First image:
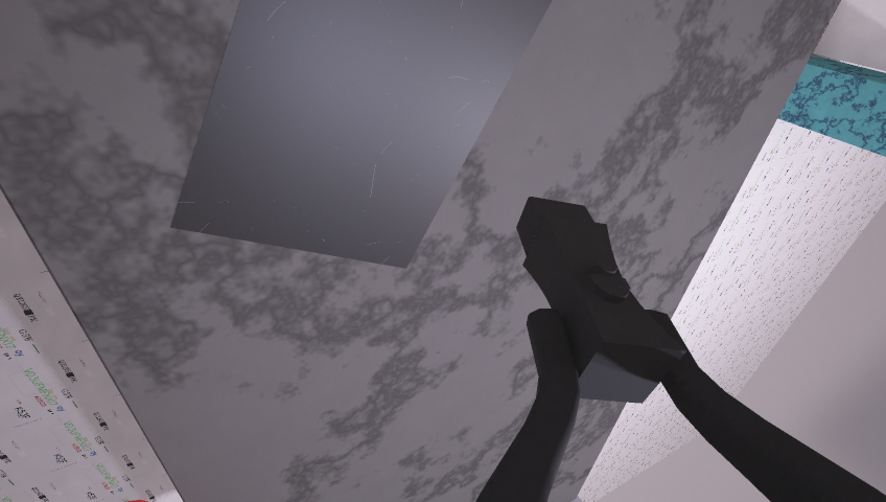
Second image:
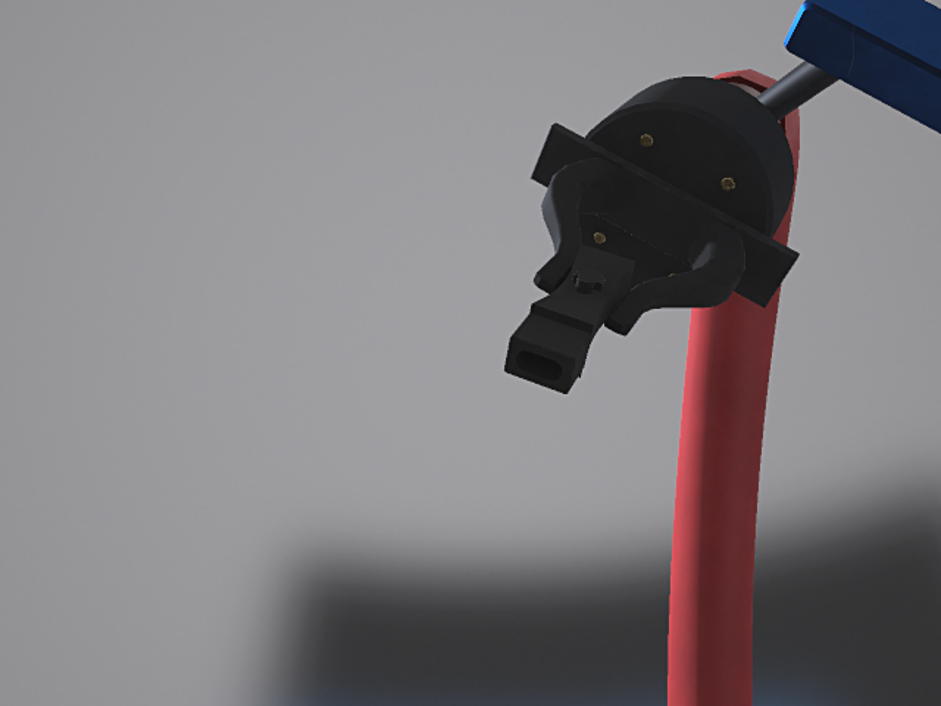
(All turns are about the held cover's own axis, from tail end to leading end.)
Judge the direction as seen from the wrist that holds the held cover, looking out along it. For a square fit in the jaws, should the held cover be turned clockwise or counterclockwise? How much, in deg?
counterclockwise, 11.4 deg
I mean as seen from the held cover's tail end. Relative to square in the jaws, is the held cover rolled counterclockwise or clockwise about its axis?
clockwise
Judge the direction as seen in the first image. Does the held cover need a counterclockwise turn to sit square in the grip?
yes
